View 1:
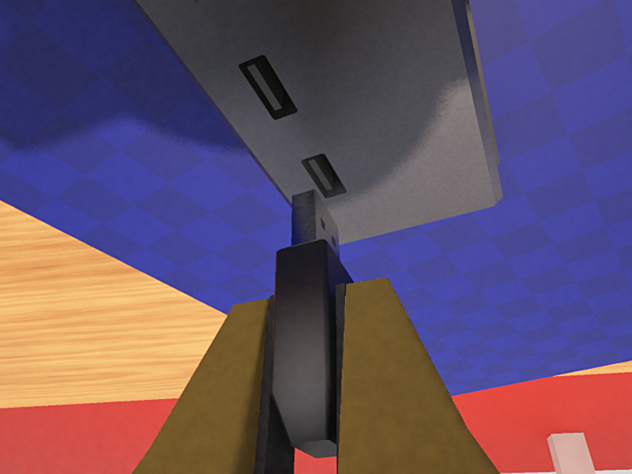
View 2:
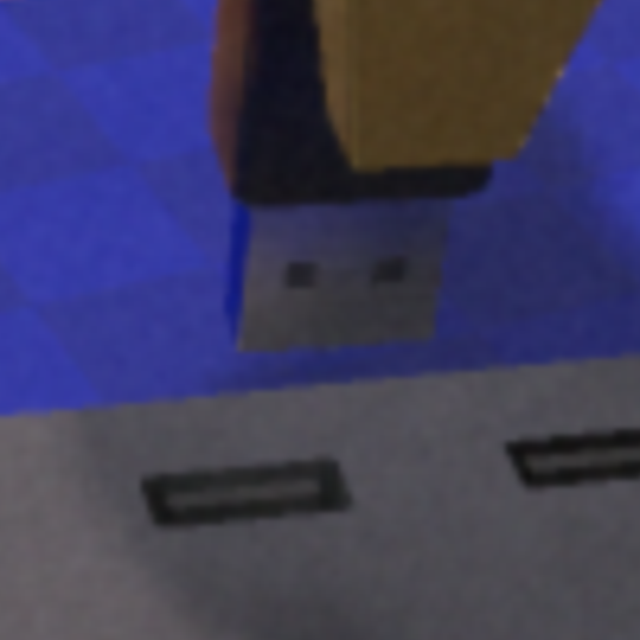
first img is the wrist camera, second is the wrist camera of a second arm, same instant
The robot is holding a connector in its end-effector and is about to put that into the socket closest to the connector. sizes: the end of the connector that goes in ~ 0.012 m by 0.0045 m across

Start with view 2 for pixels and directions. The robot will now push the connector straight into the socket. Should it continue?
No. Turn the connector 2.3° counterclockwise, as seen from its rear end. Shift the connector 4 mm left and 1 mm to the near side. Then guide it straight in.
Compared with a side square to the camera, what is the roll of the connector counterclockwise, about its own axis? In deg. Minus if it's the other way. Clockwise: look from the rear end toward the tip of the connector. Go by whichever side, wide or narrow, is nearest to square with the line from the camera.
16.4
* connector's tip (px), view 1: [316, 211]
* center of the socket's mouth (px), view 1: [324, 177]
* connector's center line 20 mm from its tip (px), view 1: [318, 308]
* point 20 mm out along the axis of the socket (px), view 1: [325, 258]
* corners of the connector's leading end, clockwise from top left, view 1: [291, 194], [315, 187], [338, 226], [316, 232]
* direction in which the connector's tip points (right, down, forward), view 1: [-0.02, -0.81, 0.59]
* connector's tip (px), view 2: [328, 326]
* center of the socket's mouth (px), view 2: [247, 493]
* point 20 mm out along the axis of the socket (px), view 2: [270, 224]
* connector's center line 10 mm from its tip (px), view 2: [343, 190]
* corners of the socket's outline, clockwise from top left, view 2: [137, 477], [335, 457], [357, 509], [155, 530]
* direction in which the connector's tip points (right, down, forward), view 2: [-0.08, 0.82, 0.57]
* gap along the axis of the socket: 12 mm
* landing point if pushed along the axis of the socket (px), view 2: [312, 486]
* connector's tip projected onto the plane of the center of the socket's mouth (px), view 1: [316, 163]
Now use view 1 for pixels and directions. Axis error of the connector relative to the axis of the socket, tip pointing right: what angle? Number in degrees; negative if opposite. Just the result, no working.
-1.3
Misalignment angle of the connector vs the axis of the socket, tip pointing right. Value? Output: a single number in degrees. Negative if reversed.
-1.3
